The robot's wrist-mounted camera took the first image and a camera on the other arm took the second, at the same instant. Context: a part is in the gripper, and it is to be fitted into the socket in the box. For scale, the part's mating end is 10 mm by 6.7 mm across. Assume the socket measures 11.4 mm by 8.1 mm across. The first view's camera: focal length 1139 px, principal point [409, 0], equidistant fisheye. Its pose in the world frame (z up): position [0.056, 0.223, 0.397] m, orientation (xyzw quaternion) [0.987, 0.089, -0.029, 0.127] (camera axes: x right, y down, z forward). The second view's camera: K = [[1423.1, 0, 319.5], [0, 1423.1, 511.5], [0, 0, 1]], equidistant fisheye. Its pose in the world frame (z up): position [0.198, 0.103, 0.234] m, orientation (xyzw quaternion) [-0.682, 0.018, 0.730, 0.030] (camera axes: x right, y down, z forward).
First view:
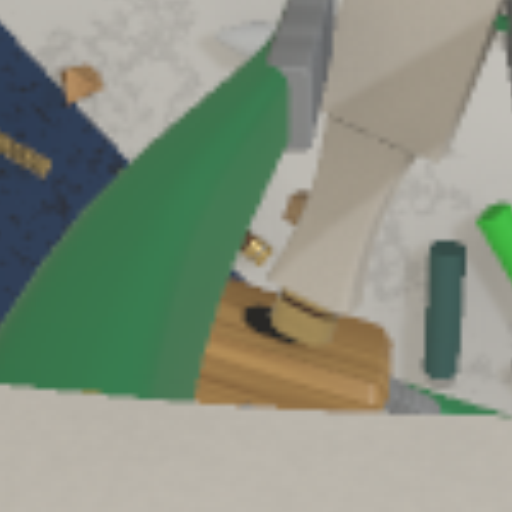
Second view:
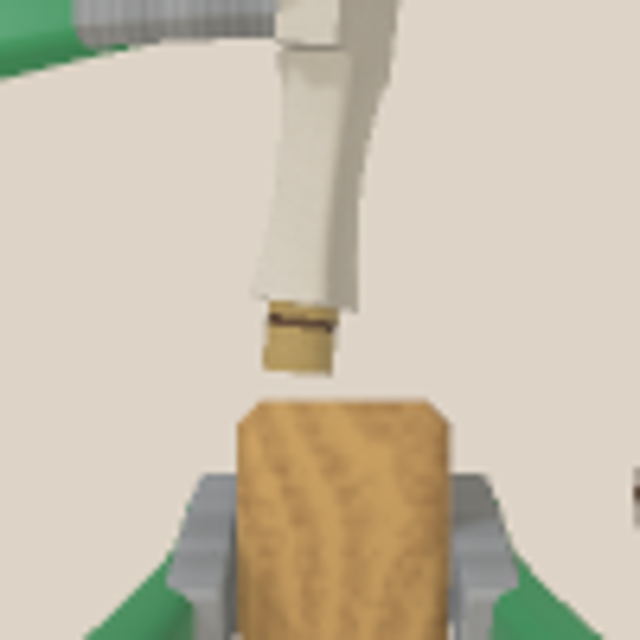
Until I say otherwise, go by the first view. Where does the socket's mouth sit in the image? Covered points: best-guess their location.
[277, 324]

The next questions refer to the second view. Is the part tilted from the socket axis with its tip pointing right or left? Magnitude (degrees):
7° left

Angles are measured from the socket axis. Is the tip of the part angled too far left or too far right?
Too far left

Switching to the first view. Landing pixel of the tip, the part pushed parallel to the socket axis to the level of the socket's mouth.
[293, 346]

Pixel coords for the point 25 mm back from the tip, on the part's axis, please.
[353, 188]

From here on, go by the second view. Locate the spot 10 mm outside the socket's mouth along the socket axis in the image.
[338, 311]

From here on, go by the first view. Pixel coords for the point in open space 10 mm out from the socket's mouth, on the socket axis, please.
[294, 273]

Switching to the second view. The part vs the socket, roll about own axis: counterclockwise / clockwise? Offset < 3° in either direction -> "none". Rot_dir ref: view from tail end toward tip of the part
clockwise

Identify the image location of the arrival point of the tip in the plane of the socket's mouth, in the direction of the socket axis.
[296, 400]

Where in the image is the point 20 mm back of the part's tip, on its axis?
[318, 193]

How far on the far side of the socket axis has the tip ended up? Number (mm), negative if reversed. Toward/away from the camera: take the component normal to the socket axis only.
-3

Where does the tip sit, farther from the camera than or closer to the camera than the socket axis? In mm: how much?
3 mm closer

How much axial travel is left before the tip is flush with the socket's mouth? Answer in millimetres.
3 mm

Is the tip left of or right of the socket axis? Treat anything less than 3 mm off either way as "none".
left

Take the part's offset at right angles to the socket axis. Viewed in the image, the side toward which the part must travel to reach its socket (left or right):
Right

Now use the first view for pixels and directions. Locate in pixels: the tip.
[299, 330]

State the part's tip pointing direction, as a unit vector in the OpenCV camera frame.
[-0.35, 0.92, 0.15]

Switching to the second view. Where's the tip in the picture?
[296, 372]

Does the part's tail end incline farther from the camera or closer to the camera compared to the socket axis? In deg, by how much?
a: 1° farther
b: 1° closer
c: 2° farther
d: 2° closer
d

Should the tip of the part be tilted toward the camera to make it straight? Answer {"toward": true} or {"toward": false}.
{"toward": true}

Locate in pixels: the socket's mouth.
[338, 399]

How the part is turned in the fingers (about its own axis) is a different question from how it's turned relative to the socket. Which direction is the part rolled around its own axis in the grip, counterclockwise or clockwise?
clockwise

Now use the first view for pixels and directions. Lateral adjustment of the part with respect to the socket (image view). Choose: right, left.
Left

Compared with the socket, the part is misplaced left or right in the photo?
Right
